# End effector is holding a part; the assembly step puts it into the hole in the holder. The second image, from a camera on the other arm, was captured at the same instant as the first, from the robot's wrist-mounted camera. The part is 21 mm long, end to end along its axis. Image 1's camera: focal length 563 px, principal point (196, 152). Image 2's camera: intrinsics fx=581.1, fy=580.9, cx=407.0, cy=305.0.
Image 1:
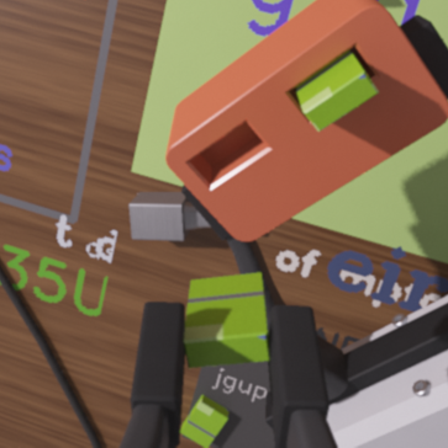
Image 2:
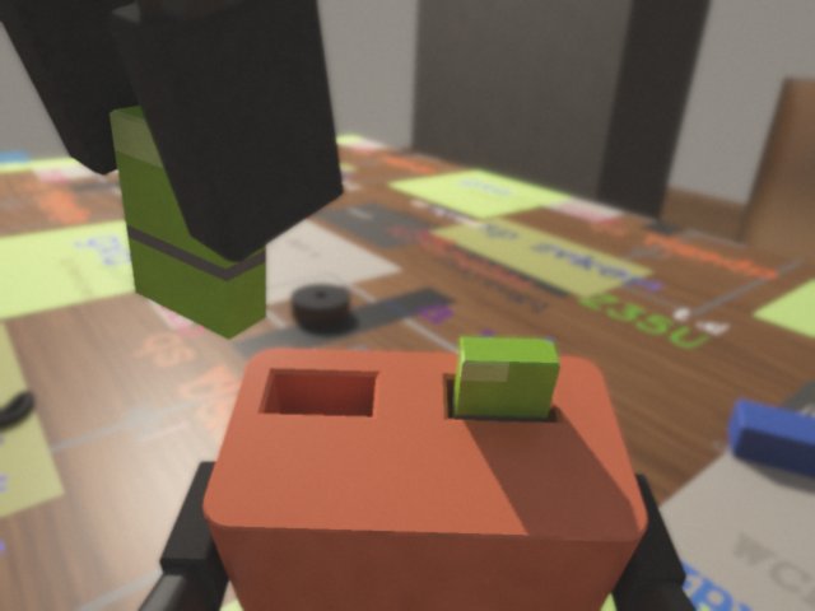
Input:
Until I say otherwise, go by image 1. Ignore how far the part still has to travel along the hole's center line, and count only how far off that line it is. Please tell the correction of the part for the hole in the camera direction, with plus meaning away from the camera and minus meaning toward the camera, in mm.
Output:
-16.3 mm
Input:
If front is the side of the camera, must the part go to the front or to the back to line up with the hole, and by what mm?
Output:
To the front, 16.3 mm.
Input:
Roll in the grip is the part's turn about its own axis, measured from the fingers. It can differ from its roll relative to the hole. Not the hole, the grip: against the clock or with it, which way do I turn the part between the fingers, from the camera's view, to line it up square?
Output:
with
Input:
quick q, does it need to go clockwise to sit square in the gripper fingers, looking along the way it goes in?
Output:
yes
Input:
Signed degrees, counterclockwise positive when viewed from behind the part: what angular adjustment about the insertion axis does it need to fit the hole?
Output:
+30
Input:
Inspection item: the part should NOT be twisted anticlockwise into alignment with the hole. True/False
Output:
False
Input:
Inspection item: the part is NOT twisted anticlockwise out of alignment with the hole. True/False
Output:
True
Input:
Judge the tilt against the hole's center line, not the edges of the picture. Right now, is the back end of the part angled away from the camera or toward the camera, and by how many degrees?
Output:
Toward the camera, 10 degrees
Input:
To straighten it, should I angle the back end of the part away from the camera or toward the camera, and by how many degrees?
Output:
Away from the camera, 10 degrees
